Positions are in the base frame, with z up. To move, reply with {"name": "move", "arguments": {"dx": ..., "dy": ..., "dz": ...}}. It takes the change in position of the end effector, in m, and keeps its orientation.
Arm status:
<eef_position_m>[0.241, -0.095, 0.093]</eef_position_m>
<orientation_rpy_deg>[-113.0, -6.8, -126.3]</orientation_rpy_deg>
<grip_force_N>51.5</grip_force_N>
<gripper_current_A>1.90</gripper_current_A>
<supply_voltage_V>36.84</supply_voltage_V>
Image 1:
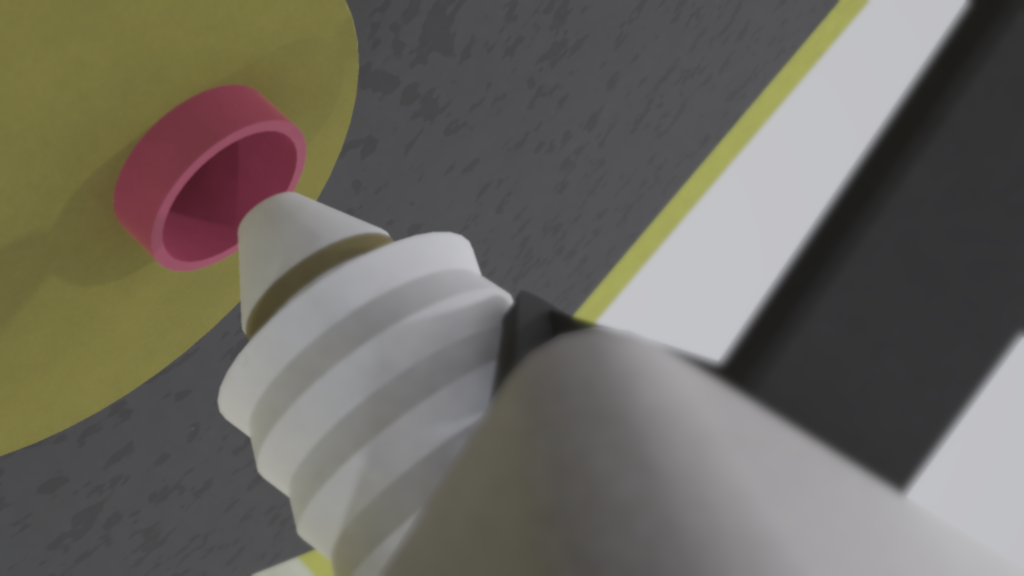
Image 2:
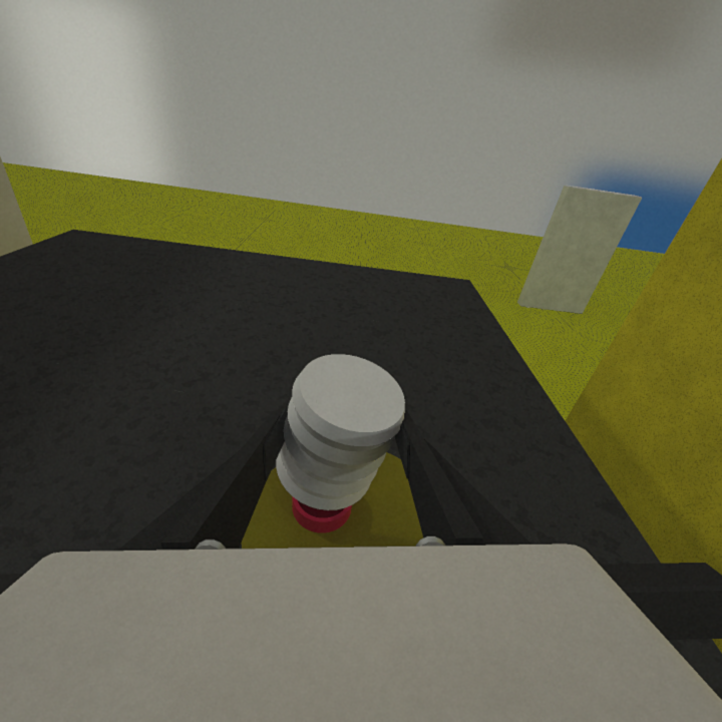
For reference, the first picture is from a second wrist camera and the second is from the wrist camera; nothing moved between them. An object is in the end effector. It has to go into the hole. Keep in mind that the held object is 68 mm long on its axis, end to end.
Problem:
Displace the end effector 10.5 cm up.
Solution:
{"name": "move", "arguments": {"dx": 0.000, "dy": 0.000, "dz": 0.105}}
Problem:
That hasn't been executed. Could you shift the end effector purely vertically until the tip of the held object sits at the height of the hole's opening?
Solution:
{"name": "move", "arguments": {"dx": 0.000, "dy": 0.000, "dz": -0.011}}
